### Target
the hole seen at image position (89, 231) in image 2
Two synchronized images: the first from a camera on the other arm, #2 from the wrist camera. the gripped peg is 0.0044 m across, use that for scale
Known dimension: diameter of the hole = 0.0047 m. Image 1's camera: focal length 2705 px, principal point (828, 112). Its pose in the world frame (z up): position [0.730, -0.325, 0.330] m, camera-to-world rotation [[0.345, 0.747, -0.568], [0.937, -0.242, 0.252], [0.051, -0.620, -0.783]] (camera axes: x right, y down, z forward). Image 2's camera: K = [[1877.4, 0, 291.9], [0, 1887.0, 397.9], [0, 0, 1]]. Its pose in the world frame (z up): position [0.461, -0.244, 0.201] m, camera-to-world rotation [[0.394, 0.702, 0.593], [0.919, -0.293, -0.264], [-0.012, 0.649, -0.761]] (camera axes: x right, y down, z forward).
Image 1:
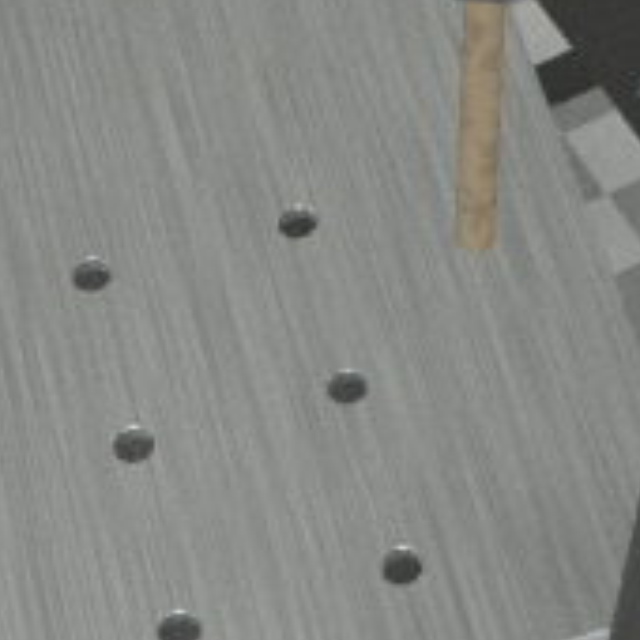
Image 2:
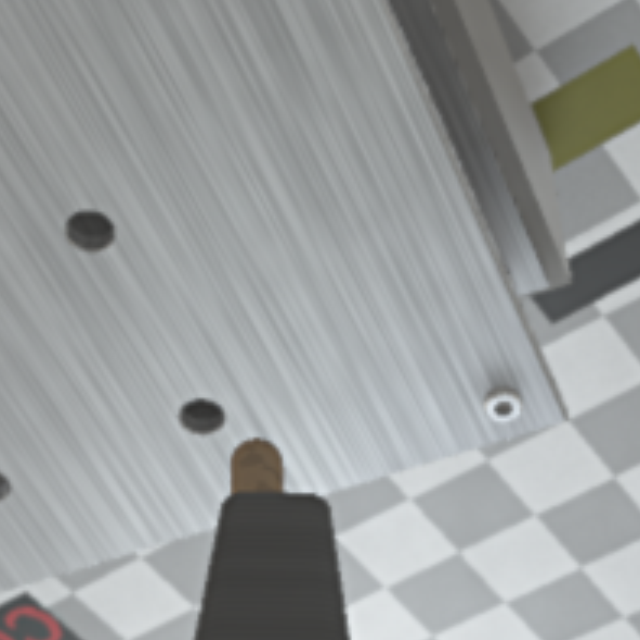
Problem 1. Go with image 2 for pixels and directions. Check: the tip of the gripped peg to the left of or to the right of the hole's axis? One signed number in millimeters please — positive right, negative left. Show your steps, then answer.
Tip at (256, 459), hole at (89, 231)
Gap along the axis ≈ 31.9 mm
Pushed straight in, it lands at (265, 235)
Its miss has a component of 175.1 px right
Scale that way ≈ 10.39 px/mm
Offset = 175.1 / 10.39 = 16.9 mm
Answer: 16.9

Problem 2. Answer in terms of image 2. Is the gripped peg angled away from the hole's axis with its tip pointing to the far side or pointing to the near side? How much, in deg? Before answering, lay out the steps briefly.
Tip at (256, 459)
10 mm back along its center line: (257, 508)
If it were straight, that would be at (253, 545)
The difference has a component of 31.6 px to the near side
At about 9.14 px/mm, that's 31.6 / 9.14 = 3.5 mm
Its tail end leans asin(3.5 / 10) = 20° that way, so its tip points to the far side
Answer: 20° to the far side

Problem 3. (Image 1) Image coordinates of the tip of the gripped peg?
(474, 244)

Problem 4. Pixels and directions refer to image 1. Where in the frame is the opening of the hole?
(347, 386)

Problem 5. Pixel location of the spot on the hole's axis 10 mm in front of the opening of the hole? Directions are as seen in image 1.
(339, 340)

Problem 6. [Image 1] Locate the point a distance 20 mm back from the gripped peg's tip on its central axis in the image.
(480, 90)

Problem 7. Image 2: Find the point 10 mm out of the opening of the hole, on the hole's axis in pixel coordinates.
(79, 294)

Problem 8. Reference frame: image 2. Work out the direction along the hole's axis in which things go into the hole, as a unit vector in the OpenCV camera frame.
[0.01, -0.65, 0.76]

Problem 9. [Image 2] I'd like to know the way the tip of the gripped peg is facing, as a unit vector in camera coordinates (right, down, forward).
[-0.03, -0.35, 0.94]

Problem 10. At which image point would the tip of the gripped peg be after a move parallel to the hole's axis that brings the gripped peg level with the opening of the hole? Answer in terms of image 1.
(488, 398)

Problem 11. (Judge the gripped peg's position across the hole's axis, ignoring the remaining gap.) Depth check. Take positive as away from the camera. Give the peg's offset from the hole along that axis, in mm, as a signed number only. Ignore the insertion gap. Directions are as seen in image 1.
-4.6

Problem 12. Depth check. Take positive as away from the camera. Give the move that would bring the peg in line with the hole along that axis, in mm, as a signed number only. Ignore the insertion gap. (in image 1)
+4.6

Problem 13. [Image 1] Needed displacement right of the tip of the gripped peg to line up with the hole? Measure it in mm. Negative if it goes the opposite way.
-16.3
